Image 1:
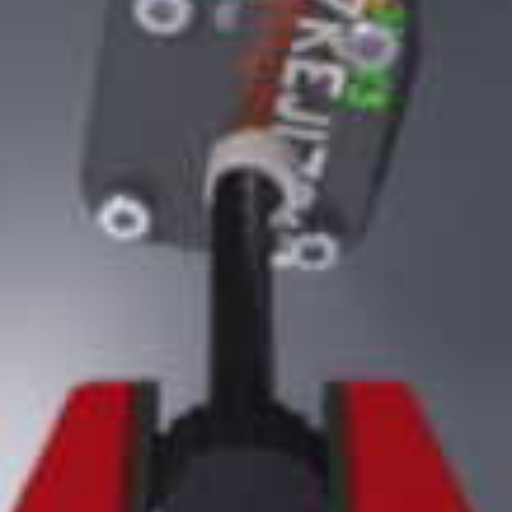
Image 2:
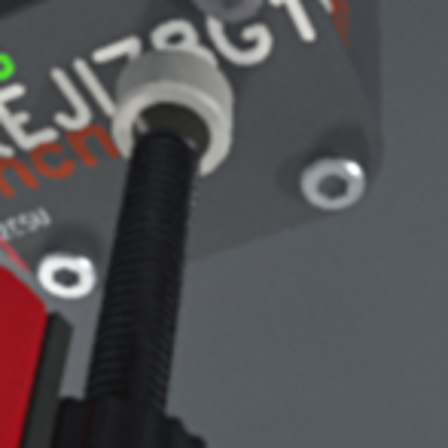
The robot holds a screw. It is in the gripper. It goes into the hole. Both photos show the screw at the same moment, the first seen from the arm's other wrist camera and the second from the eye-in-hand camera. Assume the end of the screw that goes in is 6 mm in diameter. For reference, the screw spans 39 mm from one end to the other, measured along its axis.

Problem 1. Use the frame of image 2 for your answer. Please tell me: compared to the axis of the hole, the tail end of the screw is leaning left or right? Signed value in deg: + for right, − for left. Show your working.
Leading end at (166, 156)
30 mm back along its center line: (119, 427)
If it were straight, that would be at (137, 444)
The difference has a component of 19.2 px left
At about 14.63 px/mm, that's 19.2 / 14.63 = 1.3 mm
Its tail end leans asin(1.3 / 30) = 2° that way, so its leading end points right
Final answer: -2

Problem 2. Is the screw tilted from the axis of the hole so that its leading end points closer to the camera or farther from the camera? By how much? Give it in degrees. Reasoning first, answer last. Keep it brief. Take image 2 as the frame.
If it were straight, the screw would be seen about 40° from end-on
It's seen about 37° from end-on
Its tail end leans 40 - 37 = 3° closer to the camera, so its leading end points farther from the camera
Final answer: 3 deg farther

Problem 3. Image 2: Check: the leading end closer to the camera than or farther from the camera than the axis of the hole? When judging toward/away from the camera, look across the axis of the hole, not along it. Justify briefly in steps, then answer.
Image 2: leading end at (166, 156), hole at (171, 135)
Image 1: leading end at (241, 186), hole at (253, 195)
Let g be the gap along the axis, d the offset away from image 2's camera, and s the offset to the right in image 2
s ≈ -0.2 mm
In image 2 it looks 1.7 mm out along the axis: 0.63 g + 0.77 d = 1.7
In image 1 it looks -0.8 mm out along the axis: 0.67 g - 0.49 d + 0.57 s = -0.8
Solving: g = 0.4 mm, d = 1.9 mm
Final answer: farther

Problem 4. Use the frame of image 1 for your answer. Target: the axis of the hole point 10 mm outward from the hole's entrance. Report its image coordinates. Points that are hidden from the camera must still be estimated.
(246, 264)

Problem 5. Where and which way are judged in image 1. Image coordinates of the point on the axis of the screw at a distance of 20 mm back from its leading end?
(241, 332)

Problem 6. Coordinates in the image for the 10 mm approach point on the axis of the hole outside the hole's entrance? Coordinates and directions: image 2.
(162, 221)

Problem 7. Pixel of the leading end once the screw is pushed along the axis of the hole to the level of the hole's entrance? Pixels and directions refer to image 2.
(166, 153)

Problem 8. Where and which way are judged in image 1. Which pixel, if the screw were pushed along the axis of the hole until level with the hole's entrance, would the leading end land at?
(241, 184)

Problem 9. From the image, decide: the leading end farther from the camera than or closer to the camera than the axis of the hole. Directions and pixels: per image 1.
closer

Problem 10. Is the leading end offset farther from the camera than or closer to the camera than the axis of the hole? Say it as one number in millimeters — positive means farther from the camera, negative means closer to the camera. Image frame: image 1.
-1.4
